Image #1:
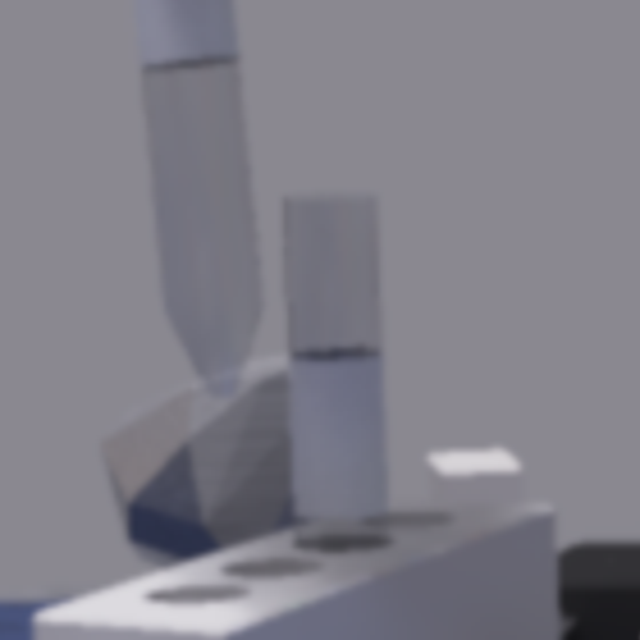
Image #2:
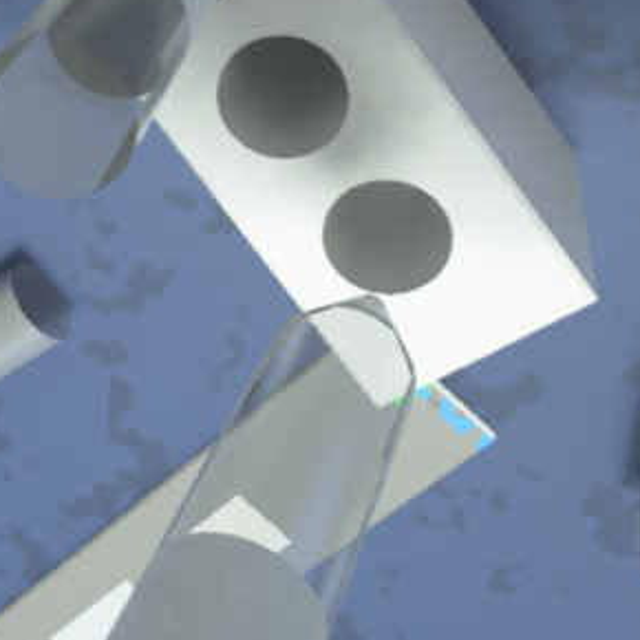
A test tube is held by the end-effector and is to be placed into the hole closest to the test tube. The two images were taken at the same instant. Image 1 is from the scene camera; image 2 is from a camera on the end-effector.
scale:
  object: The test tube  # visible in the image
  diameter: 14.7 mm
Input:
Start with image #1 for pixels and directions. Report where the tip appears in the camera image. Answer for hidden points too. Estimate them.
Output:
(223, 397)
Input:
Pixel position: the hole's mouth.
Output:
(196, 594)
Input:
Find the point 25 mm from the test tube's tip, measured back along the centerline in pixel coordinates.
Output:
(206, 228)
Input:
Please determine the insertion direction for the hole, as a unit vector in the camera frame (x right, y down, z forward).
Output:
[0.04, 1.00, 0.04]
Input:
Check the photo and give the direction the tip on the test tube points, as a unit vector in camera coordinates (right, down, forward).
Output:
[0.10, 0.99, -0.09]
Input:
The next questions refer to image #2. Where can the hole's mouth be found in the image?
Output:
(386, 238)
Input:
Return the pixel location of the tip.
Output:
(369, 309)
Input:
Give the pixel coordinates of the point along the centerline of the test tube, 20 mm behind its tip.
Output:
(324, 409)
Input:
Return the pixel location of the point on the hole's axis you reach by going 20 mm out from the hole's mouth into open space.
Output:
(377, 317)
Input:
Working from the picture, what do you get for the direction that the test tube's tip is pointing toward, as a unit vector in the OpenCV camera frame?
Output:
[0.39, -0.41, 0.83]
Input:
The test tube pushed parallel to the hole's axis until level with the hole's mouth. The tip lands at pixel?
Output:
(384, 196)
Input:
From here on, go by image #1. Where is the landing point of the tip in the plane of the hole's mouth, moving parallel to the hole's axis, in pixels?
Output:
(231, 589)
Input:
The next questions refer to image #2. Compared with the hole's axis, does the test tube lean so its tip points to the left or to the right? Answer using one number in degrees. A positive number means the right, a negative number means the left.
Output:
9
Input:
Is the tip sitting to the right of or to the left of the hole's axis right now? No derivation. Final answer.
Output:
left
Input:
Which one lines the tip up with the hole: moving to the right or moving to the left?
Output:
right
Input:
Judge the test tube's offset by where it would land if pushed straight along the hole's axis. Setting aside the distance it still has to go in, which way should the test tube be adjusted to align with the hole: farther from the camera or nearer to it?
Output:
Farther
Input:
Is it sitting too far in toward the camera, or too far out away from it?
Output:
Too far in toward the camera
